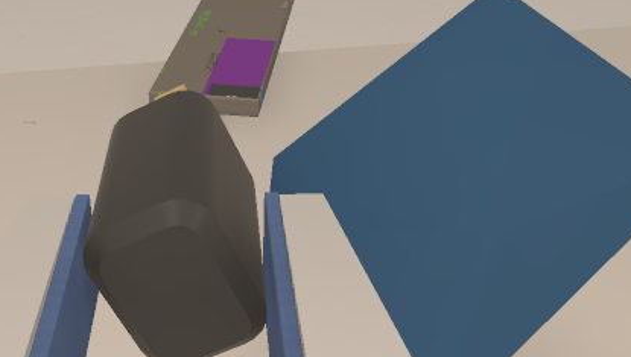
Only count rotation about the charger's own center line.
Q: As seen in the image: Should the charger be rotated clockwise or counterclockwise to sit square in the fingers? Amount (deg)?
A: clockwise, 26°

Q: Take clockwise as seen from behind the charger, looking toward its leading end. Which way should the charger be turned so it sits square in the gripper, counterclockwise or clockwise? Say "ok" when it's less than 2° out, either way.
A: clockwise

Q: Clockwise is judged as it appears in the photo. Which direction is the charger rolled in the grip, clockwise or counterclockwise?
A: counterclockwise

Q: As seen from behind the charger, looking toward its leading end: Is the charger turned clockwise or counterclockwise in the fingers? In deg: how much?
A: counterclockwise, 26°
